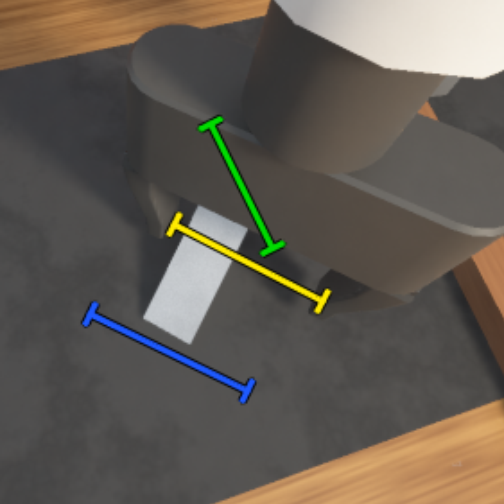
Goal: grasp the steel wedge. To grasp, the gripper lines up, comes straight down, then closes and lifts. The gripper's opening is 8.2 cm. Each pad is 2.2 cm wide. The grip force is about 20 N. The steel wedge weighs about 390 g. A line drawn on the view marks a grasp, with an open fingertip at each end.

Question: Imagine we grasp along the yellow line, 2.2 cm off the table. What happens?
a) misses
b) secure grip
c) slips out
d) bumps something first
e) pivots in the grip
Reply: b
